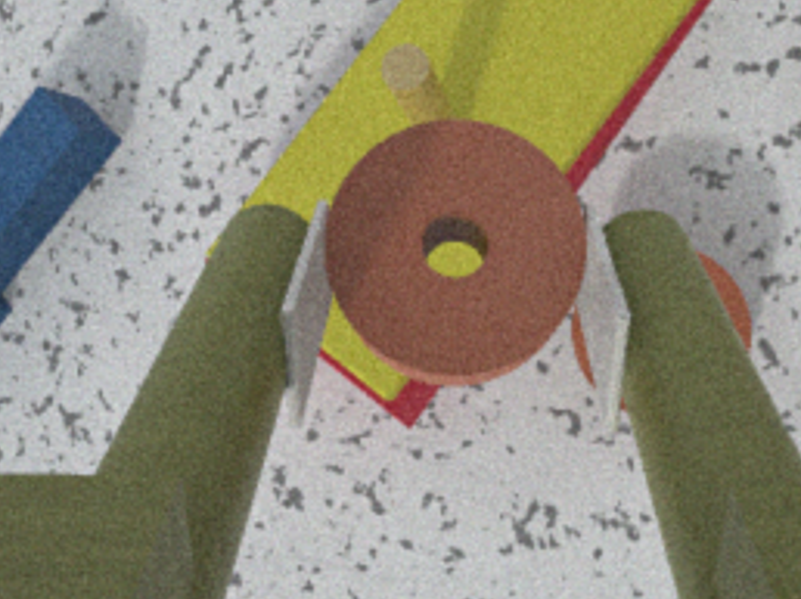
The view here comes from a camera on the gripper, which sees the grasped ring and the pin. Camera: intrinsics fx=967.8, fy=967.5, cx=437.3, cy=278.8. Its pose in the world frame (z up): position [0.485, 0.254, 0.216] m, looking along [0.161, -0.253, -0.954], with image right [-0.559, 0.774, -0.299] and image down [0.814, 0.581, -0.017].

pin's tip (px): x=404, y=67
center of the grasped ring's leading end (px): x=454, y=270
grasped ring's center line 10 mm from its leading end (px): x=454, y=256
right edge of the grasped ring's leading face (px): x=570, y=270
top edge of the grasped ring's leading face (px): x=454, y=159
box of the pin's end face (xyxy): [381, 43, 428, 90]
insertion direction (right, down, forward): [0.18, 0.18, 0.97]
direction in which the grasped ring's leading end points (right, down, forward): [0.01, 0.19, 0.98]
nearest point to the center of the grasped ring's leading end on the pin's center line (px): x=387, y=35
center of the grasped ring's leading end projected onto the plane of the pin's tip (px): x=467, y=284
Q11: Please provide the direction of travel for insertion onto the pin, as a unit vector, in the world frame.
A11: [0.20, 0.00, -0.98]
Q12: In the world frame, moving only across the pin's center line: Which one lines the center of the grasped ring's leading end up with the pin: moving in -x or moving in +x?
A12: -x
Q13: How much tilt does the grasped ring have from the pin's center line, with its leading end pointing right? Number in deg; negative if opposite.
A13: -10
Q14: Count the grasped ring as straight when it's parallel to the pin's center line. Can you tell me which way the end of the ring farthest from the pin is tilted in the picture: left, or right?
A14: Right
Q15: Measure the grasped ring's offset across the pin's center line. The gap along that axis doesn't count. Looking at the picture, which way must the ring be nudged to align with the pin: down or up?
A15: Up
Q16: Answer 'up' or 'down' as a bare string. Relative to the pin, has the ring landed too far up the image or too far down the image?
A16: down
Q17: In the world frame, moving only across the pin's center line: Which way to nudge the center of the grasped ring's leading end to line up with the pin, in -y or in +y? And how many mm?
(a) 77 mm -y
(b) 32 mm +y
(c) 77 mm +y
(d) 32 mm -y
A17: d
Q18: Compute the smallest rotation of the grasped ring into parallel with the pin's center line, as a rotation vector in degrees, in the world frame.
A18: [7, 7, 1]
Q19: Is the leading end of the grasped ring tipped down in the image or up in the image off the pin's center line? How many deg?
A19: 0 degrees
